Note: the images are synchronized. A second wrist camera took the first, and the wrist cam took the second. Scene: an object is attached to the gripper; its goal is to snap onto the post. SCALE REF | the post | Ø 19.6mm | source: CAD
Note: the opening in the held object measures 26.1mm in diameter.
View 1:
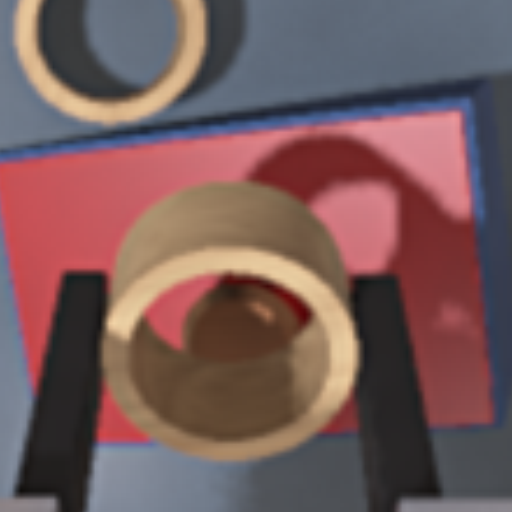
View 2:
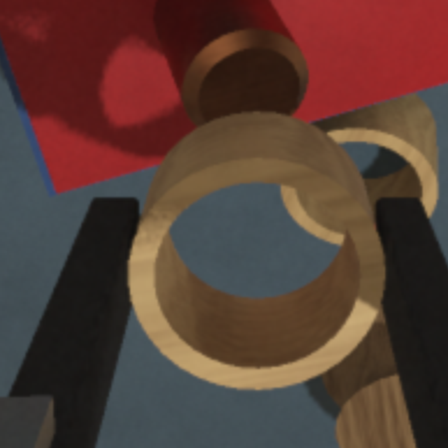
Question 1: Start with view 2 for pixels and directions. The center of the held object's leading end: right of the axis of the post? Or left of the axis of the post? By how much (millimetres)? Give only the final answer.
left, 6.4 mm

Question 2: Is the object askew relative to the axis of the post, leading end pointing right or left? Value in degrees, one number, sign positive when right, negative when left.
8

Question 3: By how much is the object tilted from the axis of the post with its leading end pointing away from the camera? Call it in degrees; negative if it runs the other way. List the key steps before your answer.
Leading end at (258, 217)
10 mm back along its center line: (257, 247)
If it were straight, that would be at (277, 262)
The difference has a component of 18.2 px toward the camera
At about 5.29 px/mm, that's 18.2 / 5.29 = 3.4 mm
Its back end leans asin(3.4 / 10) = 20° that way, so its leading end points away from the camera
Answer: 20

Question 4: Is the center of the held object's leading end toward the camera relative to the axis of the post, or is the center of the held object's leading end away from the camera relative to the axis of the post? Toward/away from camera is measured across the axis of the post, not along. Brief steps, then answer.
View 2: leading end at (258, 217), post at (249, 93)
View 1: leading end at (229, 284), post at (238, 348)
Let g be the gap along the axis, d the offset away from view 2's camera, and s the offset to the right in view 2
s ≈ -6.4 mm
In view 2 it looks 16.7 mm out along the axis: 0.58 g + 0.82 d + 0.03 s = 16.7
In view 1 it looks -5.8 mm out along the axis: 0.38 g - 0.47 d + 0.8 s = -5.8
Solving: g = 12.6 mm, d = 11.7 mm
Answer: away
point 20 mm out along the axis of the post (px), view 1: (200, 389)
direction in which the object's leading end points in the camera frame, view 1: [0.00, -0.53, 0.85]
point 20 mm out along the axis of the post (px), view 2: (288, 172)
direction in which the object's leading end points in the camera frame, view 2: [-0.05, -0.31, 0.95]
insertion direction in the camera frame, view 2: [-0.30, -0.54, 0.79]
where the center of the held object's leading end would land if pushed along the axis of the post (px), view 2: (237, 167)
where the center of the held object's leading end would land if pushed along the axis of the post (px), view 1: (252, 264)
